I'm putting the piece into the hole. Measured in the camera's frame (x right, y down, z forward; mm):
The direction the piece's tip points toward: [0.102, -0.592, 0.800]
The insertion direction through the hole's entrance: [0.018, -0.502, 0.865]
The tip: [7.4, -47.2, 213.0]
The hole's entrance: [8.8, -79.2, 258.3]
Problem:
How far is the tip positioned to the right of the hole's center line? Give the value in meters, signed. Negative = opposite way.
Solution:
-0.0004

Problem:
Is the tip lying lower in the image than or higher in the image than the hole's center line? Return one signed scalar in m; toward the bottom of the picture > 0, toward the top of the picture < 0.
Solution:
0.0049

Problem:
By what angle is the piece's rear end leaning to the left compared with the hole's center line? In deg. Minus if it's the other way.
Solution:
5

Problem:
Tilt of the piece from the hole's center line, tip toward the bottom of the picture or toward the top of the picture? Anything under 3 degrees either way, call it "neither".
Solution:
Up
